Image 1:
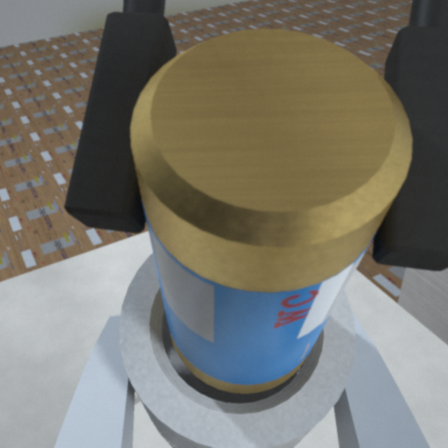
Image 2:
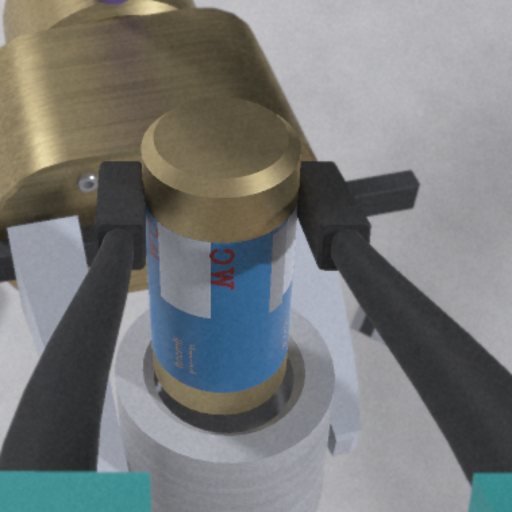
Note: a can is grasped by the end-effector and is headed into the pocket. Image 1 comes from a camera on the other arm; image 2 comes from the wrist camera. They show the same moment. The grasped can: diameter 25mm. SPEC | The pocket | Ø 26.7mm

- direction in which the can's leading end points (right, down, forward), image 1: [0.03, 0.53, 0.85]
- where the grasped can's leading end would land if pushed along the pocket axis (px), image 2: [219, 366]
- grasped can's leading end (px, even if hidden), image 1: [240, 322]
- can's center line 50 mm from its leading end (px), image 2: [220, 159]
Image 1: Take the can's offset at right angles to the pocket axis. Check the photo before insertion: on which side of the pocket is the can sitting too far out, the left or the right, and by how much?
The right, 0.8 mm
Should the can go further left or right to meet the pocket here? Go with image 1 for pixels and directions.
left
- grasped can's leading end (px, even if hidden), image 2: [219, 366]
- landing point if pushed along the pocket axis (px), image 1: [240, 322]
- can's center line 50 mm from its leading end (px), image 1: [265, 143]
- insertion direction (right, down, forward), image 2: [0.06, 0.81, 0.59]
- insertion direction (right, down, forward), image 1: [0.03, 0.53, 0.85]
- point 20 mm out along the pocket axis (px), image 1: [241, 274]
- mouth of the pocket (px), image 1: [235, 322]
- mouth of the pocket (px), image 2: [223, 366]
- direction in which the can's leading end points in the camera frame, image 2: [0.06, 0.81, 0.59]
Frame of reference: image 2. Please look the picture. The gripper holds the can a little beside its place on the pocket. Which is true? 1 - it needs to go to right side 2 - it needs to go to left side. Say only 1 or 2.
1
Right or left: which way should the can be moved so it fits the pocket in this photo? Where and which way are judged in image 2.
right
